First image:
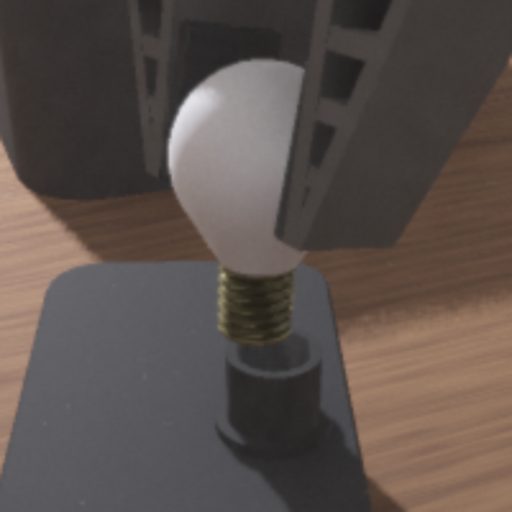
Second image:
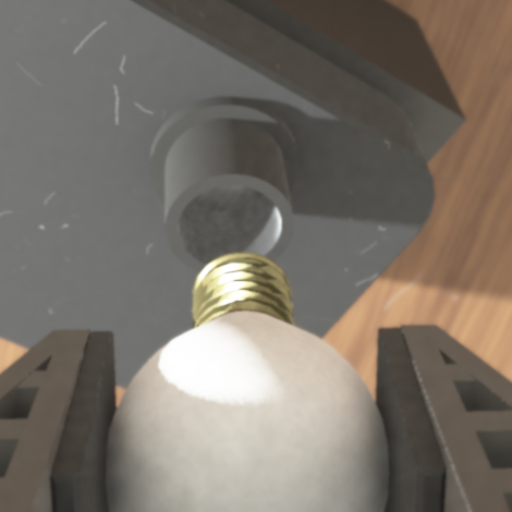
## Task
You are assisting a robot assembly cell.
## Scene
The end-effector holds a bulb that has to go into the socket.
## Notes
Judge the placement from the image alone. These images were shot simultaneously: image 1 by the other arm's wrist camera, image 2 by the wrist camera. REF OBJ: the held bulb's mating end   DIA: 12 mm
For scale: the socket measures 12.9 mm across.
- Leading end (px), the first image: (254, 330)
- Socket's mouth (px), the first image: (274, 350)
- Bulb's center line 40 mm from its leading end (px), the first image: (267, 72)
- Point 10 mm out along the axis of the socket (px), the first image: (274, 297)
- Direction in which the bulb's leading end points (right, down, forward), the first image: [-0.05, 0.86, 0.51]
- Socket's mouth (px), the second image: (229, 227)
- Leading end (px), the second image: (242, 290)
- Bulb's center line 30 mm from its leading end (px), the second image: (247, 480)
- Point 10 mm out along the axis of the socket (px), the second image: (234, 280)
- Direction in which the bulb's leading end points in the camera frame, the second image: [-0.04, -0.43, 0.90]
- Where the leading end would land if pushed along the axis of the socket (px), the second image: (239, 257)
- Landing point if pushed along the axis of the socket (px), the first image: (254, 362)
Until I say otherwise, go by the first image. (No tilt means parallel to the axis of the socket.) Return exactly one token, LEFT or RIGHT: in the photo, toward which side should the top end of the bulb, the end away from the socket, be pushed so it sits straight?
LEFT
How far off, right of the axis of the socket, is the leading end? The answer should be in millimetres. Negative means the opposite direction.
-3.2
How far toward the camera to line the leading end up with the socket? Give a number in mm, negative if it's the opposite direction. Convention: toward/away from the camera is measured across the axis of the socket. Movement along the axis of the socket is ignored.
-3.8
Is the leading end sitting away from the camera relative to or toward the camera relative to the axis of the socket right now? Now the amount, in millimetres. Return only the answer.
Toward, 3.8 mm
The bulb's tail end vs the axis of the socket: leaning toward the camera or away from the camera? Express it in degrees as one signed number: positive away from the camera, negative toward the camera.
5
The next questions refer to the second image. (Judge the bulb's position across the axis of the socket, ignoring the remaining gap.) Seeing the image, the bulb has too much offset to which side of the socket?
The right
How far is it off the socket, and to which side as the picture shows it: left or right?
0.8 mm to the right
